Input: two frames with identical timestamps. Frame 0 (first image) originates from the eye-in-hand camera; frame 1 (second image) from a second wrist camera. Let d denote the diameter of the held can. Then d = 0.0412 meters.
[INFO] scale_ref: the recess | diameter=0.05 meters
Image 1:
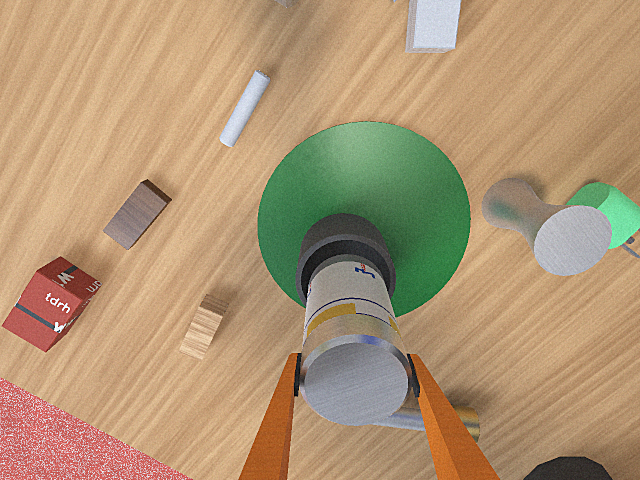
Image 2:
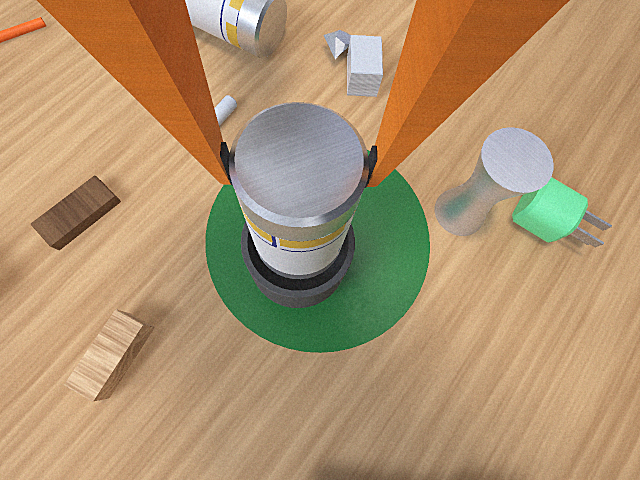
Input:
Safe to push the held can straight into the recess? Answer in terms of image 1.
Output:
Yes. It's lined up and straight, so guide it straight in.
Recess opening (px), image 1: (345, 281)
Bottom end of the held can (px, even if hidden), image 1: (346, 287)
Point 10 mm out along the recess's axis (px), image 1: (346, 290)
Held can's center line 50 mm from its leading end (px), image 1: (351, 343)
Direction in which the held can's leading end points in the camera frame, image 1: [0.02, -0.35, 0.94]
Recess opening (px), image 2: (298, 240)
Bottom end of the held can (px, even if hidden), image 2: (298, 237)
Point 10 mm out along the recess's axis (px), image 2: (298, 233)
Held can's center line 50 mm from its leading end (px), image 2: (299, 194)
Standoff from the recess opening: 6.0 mm
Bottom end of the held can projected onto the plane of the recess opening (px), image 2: (298, 241)
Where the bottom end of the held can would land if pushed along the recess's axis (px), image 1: (345, 282)
